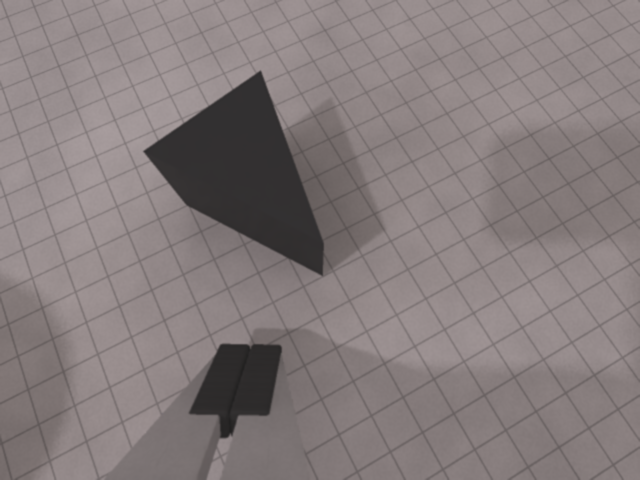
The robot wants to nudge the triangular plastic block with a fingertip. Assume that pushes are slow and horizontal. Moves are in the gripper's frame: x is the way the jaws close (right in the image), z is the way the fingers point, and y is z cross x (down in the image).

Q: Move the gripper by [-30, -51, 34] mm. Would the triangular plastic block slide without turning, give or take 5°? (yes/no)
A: no
